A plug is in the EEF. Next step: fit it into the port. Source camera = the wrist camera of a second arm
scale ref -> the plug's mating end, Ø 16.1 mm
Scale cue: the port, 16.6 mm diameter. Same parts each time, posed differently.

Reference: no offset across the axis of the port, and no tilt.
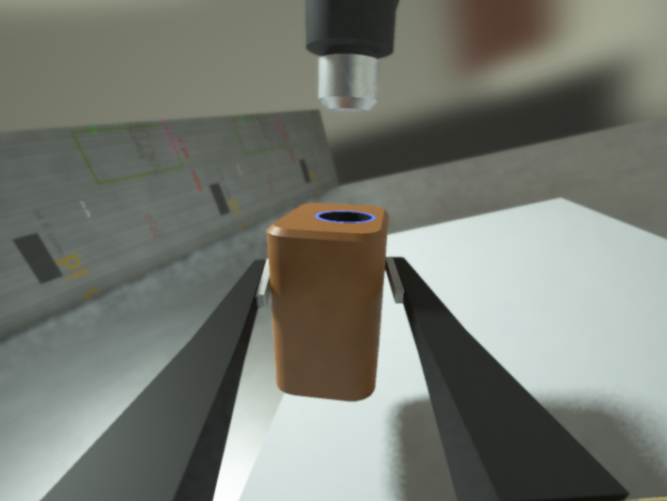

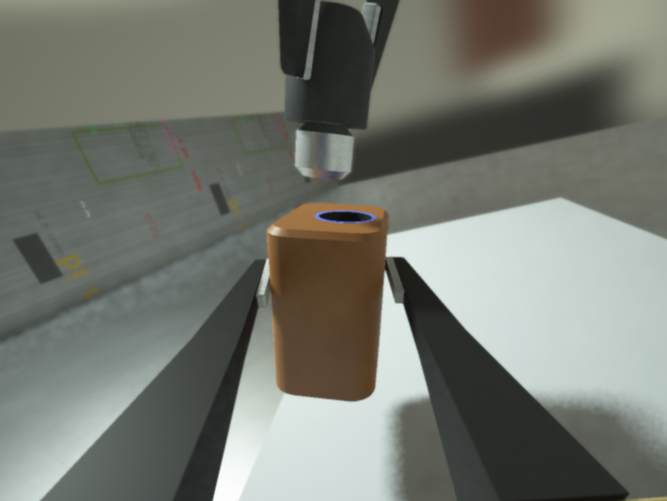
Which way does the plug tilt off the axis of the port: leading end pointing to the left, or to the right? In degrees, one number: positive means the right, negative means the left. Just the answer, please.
-4
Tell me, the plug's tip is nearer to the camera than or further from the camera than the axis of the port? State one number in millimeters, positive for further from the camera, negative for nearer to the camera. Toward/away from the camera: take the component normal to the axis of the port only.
-1.1
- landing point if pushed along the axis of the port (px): (322, 216)
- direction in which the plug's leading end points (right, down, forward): [-0.10, 0.93, 0.36]
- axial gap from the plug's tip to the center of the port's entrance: 11.7 mm

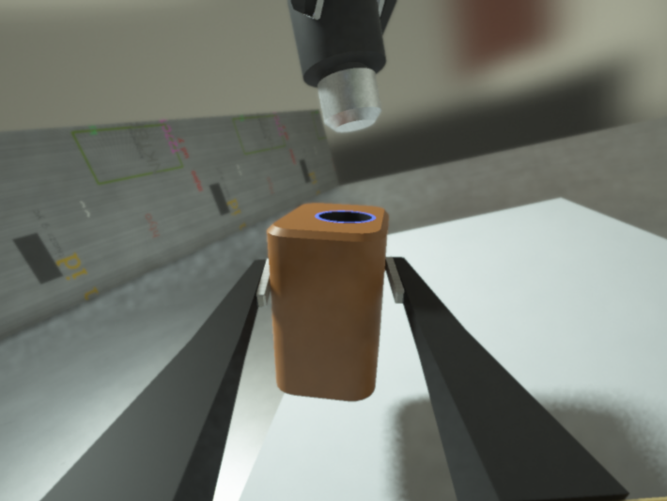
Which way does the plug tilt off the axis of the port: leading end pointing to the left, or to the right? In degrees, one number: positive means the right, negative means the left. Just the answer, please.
13
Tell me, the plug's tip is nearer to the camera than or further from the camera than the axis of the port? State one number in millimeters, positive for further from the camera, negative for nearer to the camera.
-1.1
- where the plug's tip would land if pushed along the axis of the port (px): (351, 217)
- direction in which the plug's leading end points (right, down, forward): [0.19, 0.96, 0.21]
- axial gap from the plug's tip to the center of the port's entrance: 25.5 mm

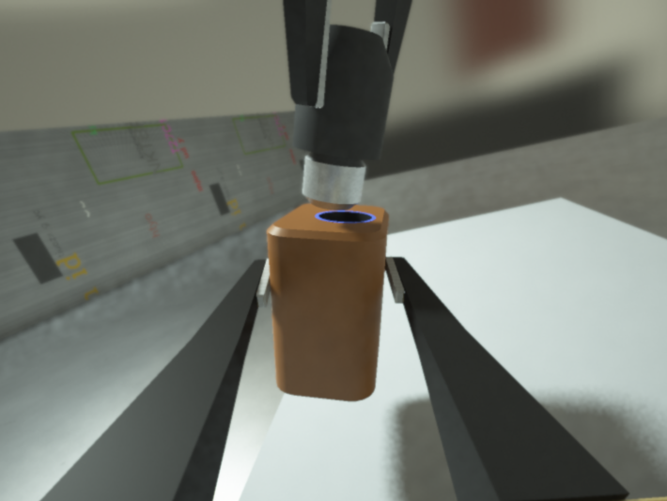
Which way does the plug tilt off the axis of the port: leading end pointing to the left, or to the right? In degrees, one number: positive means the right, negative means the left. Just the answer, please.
-6
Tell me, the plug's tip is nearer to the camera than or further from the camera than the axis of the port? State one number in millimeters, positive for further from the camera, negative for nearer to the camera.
-9.3
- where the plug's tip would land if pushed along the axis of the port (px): (330, 222)
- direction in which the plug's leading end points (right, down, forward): [-0.14, 0.89, 0.43]
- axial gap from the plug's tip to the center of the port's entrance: 5.0 mm

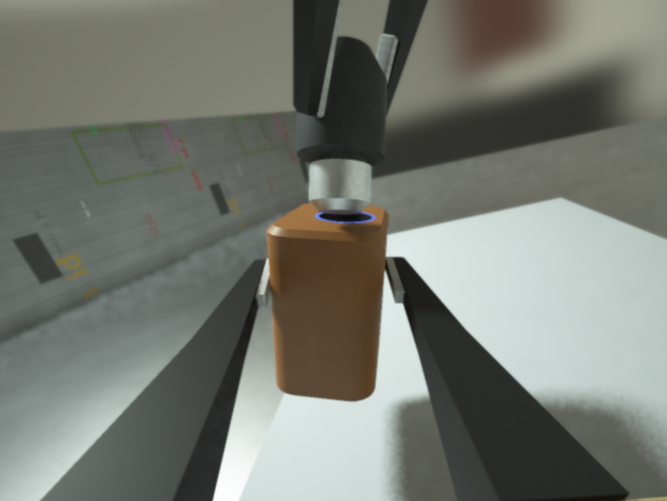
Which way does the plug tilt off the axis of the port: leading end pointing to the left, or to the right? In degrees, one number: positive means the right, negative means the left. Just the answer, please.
0
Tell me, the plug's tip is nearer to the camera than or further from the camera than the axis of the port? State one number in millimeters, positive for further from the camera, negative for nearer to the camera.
-14.7
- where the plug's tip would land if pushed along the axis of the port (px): (339, 227)
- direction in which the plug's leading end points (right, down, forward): [-0.03, 1.00, 0.10]
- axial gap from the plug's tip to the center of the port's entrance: 4.1 mm

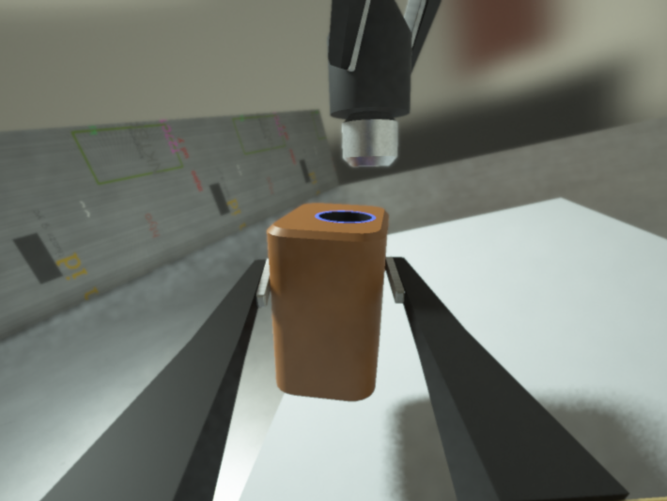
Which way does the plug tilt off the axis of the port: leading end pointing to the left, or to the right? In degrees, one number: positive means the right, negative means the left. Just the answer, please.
3
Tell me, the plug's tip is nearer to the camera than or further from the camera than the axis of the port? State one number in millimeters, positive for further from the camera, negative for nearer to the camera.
2.1
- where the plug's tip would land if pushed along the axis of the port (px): (367, 216)
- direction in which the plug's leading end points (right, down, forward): [0.02, 0.95, 0.30]
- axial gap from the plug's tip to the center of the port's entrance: 14.9 mm

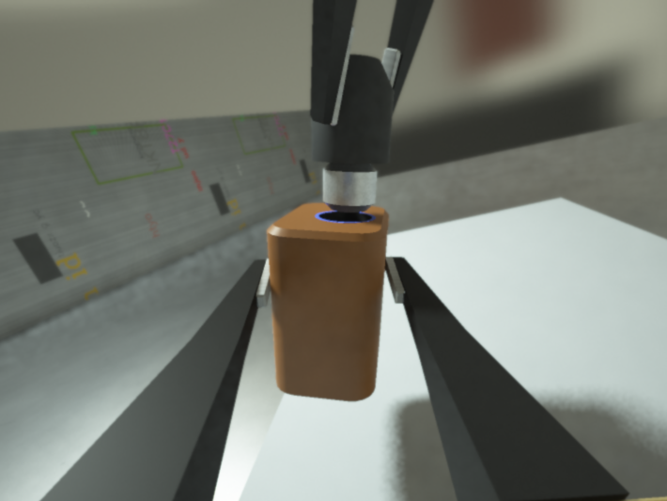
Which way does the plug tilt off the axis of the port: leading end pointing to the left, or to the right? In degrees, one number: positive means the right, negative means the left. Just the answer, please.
0
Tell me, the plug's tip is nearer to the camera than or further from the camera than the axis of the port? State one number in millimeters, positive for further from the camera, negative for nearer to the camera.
1.5
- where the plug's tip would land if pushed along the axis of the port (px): (348, 215)
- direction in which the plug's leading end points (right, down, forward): [-0.03, 0.93, 0.38]
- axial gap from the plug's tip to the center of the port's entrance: 2.1 mm

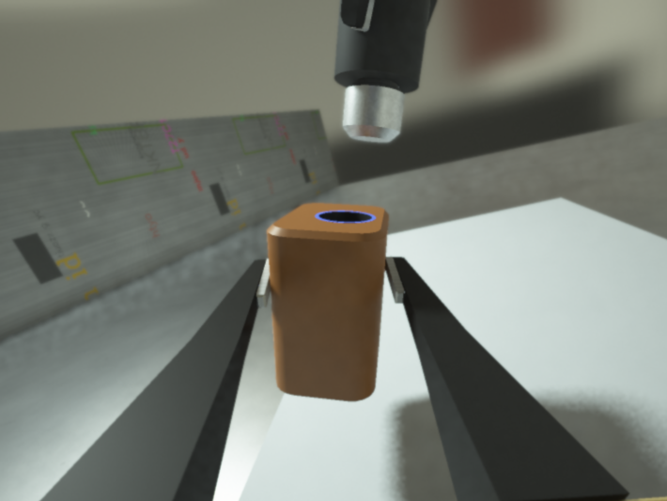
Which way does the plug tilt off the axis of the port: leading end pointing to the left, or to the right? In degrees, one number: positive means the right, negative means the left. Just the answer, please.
-4
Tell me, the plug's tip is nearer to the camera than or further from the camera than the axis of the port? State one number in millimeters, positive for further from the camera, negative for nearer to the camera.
-1.4
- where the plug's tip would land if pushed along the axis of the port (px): (366, 218)
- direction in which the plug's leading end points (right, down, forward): [-0.10, 0.95, 0.29]
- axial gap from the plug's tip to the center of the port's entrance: 22.2 mm
